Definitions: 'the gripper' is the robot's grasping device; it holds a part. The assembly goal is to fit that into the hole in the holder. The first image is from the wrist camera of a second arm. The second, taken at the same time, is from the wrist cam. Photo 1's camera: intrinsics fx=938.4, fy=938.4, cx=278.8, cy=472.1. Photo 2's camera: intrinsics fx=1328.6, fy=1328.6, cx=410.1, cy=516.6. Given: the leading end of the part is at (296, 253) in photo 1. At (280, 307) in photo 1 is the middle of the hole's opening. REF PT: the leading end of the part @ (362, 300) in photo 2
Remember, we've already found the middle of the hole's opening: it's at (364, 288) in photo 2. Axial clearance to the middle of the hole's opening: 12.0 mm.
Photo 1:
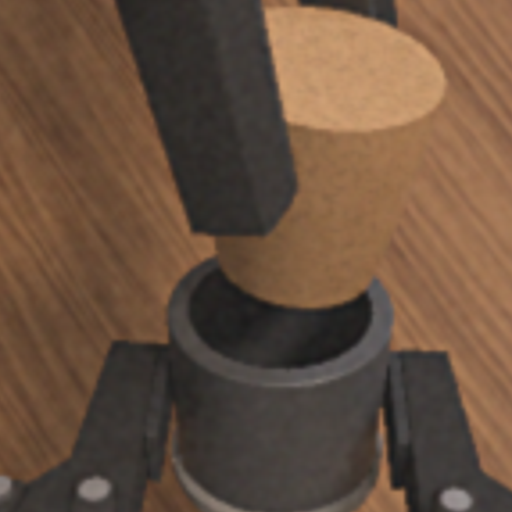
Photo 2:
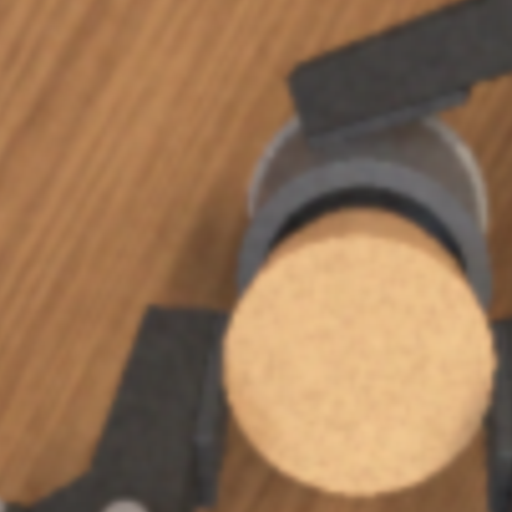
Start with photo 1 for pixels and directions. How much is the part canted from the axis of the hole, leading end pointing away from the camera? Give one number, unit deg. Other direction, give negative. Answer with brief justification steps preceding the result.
Leading end at (296, 253)
30 mm back along its center line: (322, 84)
If it were straight, that would be at (303, 79)
The difference has a component of 3.3 px closer to the camera
At about 3.27 px/mm, that's 3.3 / 3.27 = 1.0 mm
Its rear end leans asin(1.0 / 30) = 2° that way, so its leading end points farther from the camera
Answer: 2
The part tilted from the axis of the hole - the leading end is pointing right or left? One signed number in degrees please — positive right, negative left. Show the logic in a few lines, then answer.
Leading end at (296, 253)
30 mm back along its center line: (322, 84)
If it were straight, that would be at (303, 79)
The difference has a component of 19.1 px right
At about 6.95 px/mm, that's 19.1 / 6.95 = 2.7 mm
Its rear end leans asin(2.7 / 30) = 5° that way, so its leading end points left
Answer: -5
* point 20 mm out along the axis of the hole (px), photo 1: (282, 209)
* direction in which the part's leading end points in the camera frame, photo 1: [-0.11, 0.63, 0.77]
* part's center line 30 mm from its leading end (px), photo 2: (359, 363)
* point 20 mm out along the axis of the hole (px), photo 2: (362, 337)
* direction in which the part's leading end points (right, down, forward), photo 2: [-0.02, -0.42, 0.91]
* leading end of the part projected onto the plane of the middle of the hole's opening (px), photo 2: (364, 272)
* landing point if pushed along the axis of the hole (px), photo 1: (294, 310)
